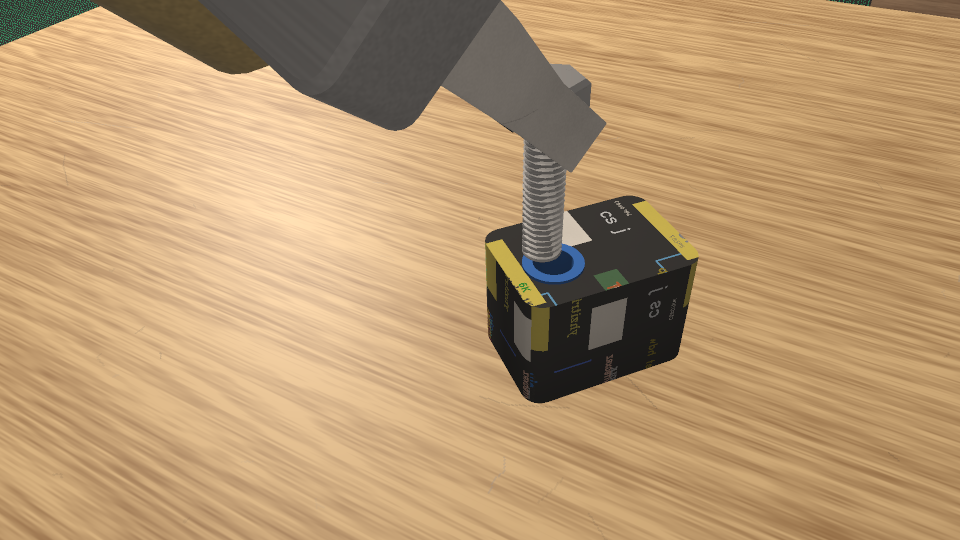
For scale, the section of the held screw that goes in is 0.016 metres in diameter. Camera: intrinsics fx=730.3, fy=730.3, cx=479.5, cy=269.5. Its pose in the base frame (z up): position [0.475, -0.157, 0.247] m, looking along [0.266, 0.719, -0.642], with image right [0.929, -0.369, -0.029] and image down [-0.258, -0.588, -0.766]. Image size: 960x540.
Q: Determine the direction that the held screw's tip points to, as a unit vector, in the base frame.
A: [-0.02, -0.03, -1.00]
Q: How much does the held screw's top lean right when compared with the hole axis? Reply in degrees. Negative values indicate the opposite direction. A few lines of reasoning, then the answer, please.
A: Tip at (541, 251)
30 mm back along its center line: (544, 185)
If it were straight, that would be at (543, 187)
The difference has a component of 0.4 px right
At about 2.74 px/mm, that's 0.4 / 2.74 = 0.1 mm
Its top leans asin(0.1 / 30) = 0° that way
Answer: 0
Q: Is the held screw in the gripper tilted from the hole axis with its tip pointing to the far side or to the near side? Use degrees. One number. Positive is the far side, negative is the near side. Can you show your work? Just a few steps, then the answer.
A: If it were straight, the held screw would be seen about 52° from end-on
It's seen about 54° from end-on
Its top leans 54 - 52 = 2° to the far side, so its tip points to the near side
Answer: -2
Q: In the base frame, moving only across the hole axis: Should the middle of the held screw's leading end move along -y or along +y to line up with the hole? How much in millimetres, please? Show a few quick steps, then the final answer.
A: Move right ≈ 4.8 mm, along [0.89, -0.46, 0.00]
Move to the far side ≈ 5.3 mm, along [0.46, 0.89, 0.00]
y: 4.8 × -0.46 + 5.3 × 0.89 = 2.5 mm
Answer: 2.5 mm +y
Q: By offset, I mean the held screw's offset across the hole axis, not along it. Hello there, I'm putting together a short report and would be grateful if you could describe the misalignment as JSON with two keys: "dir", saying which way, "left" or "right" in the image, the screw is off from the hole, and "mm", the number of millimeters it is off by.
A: {"dir": "left", "mm": 4.8}
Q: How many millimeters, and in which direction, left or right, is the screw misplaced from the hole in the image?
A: 4.8 mm, left
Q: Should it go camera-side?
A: No.
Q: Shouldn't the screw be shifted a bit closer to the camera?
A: No
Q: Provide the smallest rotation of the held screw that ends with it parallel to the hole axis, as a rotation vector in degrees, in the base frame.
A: [2, -1, 0]
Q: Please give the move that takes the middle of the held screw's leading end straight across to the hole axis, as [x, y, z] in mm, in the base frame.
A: [6.7, 2.5, 0.0]
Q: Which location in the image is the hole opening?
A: (553, 261)
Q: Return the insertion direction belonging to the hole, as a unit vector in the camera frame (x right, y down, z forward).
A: [0.03, 0.77, 0.64]
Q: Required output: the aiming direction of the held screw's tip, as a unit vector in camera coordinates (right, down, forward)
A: [0.02, 0.79, 0.61]
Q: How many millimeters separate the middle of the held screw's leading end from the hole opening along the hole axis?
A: 9.4 mm
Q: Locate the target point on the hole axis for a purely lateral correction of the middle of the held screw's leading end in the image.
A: (554, 243)
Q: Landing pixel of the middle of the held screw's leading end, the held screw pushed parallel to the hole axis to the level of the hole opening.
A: (541, 269)
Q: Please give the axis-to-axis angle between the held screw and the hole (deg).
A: 2
